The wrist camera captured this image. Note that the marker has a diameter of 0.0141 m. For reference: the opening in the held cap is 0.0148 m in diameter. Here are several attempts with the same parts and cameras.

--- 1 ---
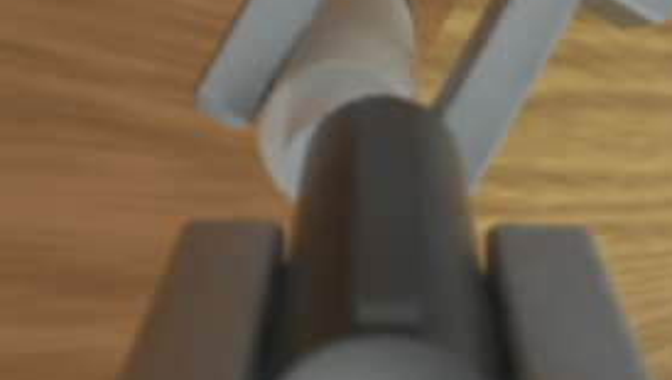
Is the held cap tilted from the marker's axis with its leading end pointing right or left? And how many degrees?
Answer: left, 1°

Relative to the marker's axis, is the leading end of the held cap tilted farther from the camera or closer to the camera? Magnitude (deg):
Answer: closer, 2°
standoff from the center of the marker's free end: 5.1 mm

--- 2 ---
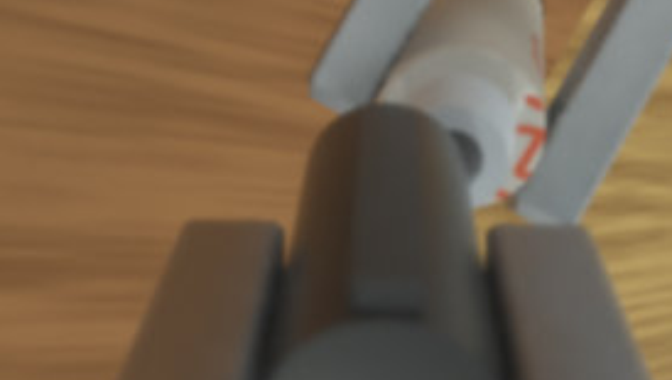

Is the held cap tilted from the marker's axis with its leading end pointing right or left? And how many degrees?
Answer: left, 6°

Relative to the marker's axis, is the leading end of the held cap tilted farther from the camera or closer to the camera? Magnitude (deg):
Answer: farther, 2°
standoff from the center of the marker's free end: 1.0 mm

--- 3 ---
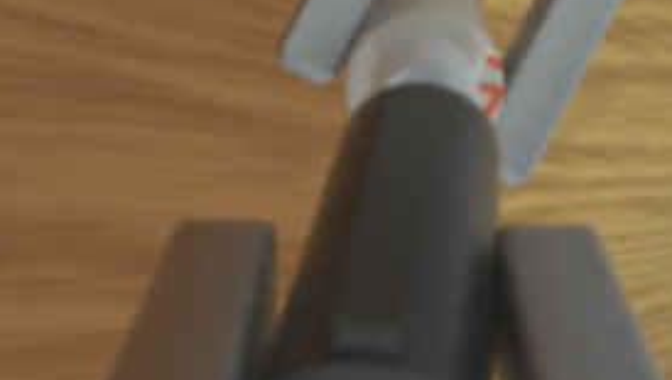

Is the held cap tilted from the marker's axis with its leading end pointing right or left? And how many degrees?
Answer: right, 6°

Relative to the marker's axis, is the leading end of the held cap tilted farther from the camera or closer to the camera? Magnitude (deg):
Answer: closer, 5°
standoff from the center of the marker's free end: 13.6 mm

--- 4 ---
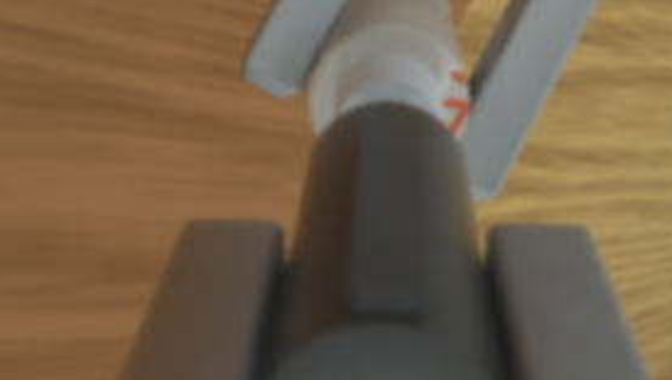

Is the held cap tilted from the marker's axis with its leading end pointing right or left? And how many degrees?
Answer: 0°

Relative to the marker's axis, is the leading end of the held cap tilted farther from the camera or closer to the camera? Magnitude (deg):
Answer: 0°
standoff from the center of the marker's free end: 9.9 mm

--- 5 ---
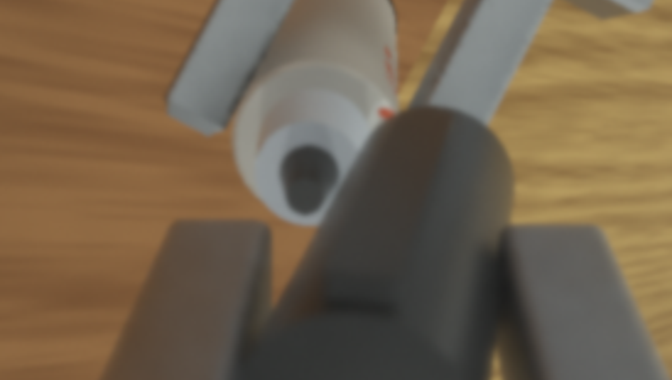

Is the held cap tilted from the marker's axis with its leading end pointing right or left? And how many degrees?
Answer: right, 7°

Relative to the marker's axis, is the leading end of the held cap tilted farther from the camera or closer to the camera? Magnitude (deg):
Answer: 0°
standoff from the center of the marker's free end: 1.5 mm

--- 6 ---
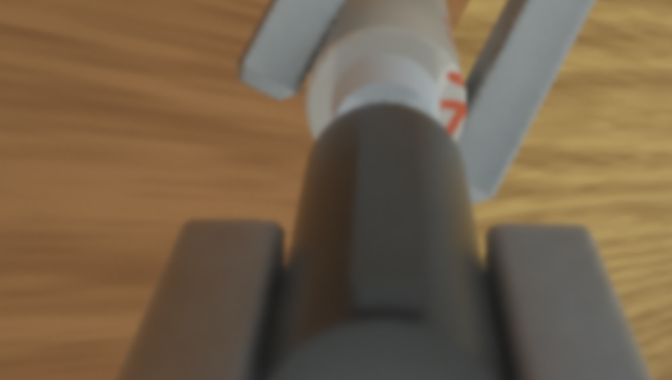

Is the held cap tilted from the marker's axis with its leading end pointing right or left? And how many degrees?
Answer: 0°

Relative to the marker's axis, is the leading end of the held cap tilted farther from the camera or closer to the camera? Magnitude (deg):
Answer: 0°
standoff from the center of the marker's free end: 9.7 mm

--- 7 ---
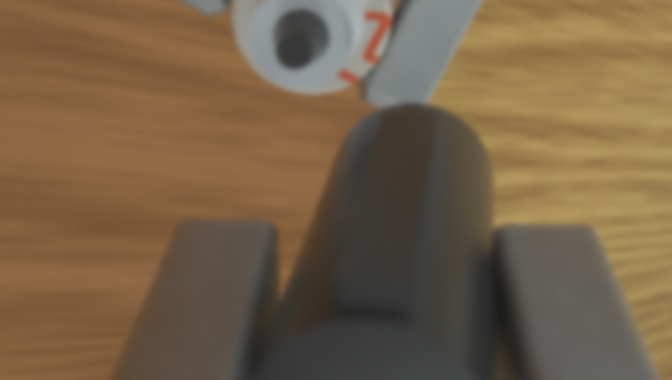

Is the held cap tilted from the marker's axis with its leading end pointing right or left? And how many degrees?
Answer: right, 2°

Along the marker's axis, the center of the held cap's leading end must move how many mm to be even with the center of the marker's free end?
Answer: Unclear from nearly end-on: roughly 7 to 23 mm. A side view would settle it.
